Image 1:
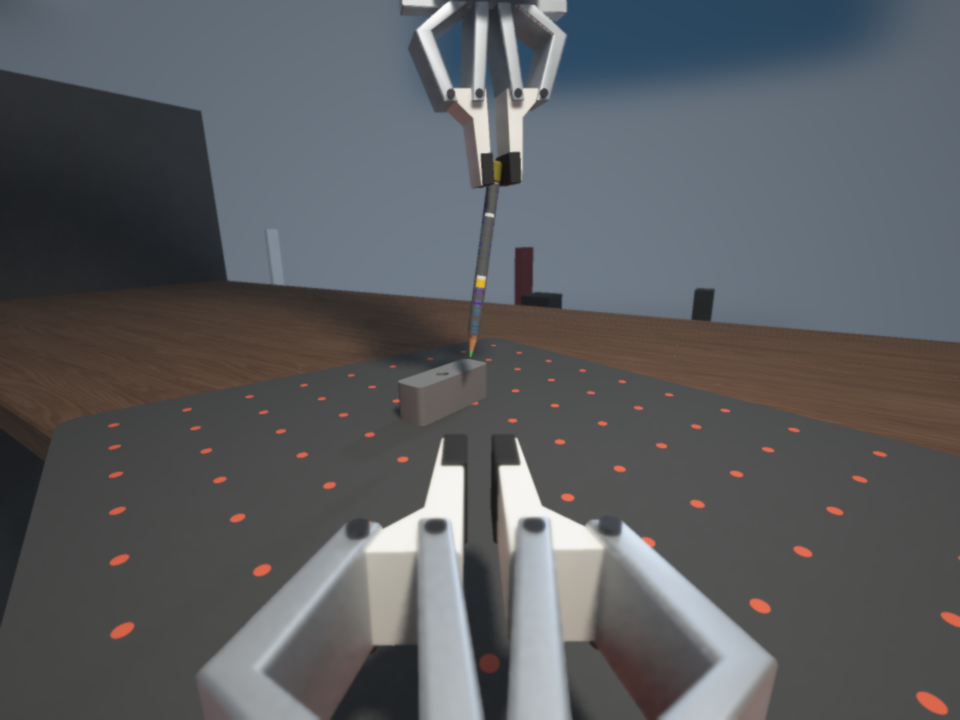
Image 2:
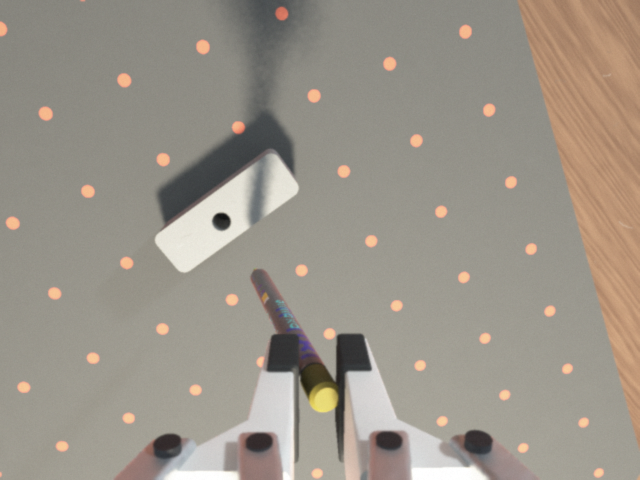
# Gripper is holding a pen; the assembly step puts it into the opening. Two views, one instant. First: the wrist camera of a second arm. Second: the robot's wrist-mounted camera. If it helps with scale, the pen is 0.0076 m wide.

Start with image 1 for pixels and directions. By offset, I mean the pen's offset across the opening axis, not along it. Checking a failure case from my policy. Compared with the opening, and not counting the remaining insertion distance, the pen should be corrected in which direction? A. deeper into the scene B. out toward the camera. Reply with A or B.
A

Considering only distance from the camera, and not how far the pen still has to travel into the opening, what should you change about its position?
Move it farther from the camera

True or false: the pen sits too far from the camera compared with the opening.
False

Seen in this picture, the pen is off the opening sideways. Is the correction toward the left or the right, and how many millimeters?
Toward the left, 18 mm

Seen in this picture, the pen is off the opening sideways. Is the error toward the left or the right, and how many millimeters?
Toward the right, 18 mm

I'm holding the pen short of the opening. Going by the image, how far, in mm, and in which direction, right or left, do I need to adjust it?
18 mm, left

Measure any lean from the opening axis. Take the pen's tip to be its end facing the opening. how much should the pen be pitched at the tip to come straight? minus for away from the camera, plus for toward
-4°

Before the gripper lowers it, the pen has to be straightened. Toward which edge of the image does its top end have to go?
Left

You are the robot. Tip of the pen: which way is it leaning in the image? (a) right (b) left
b

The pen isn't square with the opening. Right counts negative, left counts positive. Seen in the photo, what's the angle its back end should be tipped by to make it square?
8°
